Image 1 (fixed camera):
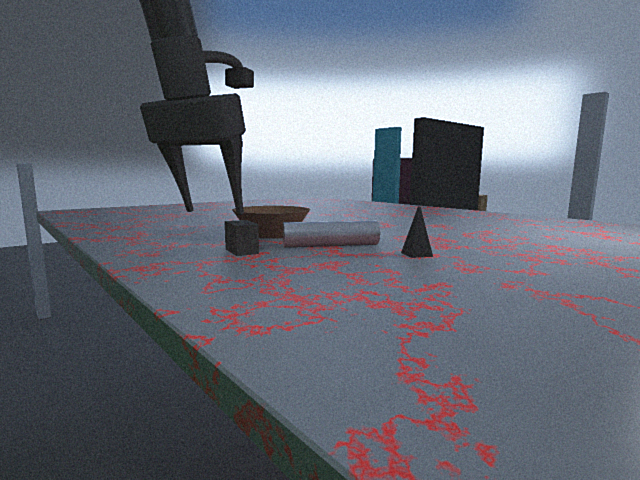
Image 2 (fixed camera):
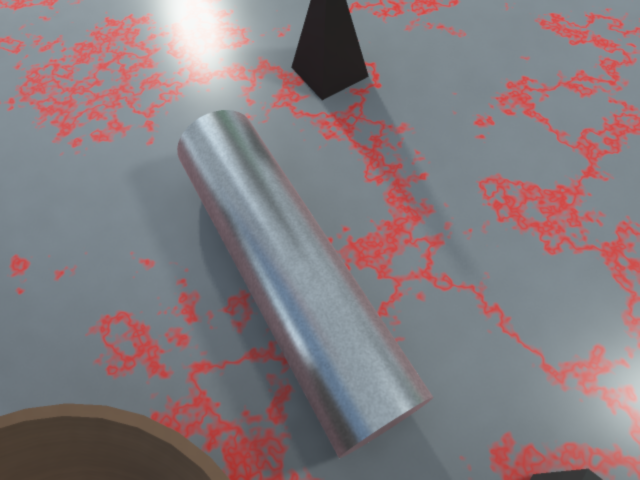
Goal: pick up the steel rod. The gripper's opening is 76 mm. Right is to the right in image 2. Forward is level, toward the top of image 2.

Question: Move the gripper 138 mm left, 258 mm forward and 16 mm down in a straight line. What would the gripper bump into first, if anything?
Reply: The plastic pyramid
